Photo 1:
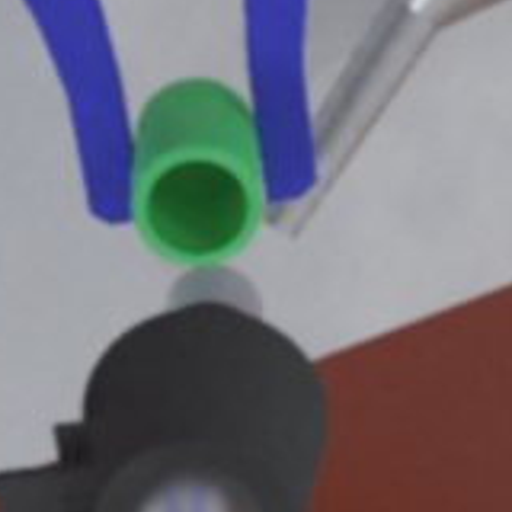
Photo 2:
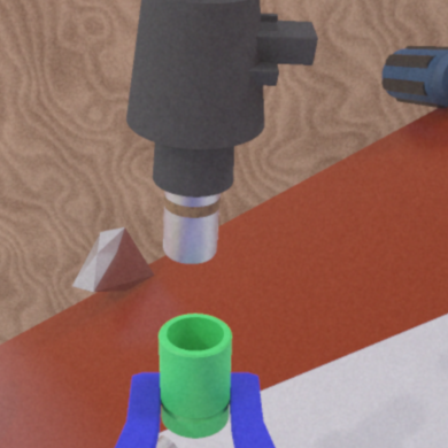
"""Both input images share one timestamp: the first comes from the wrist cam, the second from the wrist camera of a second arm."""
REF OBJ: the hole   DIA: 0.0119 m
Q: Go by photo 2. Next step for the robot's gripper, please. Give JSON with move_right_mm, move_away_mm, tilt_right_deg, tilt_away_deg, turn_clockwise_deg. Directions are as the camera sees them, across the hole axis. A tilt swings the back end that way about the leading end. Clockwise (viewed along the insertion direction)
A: {"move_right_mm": 1.0, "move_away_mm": -4.4, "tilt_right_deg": -2, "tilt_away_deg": 2, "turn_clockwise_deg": 0}
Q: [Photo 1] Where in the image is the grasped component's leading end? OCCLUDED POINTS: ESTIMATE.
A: [213, 306]
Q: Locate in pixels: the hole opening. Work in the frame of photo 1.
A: [197, 208]
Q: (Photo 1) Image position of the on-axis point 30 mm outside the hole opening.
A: [199, 324]
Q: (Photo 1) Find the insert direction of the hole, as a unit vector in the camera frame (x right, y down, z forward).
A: [0.01, -0.52, 0.85]
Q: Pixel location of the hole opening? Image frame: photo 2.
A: [195, 333]
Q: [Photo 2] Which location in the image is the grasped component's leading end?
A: [189, 250]
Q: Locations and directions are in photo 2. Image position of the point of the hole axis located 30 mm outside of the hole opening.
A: [195, 201]
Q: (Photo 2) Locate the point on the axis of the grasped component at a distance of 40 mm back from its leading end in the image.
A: [199, 43]
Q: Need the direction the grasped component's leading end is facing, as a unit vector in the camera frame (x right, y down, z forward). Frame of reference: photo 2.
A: [-0.04, 0.79, 0.62]
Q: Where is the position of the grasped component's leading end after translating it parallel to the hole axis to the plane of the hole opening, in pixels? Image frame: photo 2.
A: [190, 321]
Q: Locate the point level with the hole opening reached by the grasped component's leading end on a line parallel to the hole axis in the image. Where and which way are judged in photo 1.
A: [211, 241]
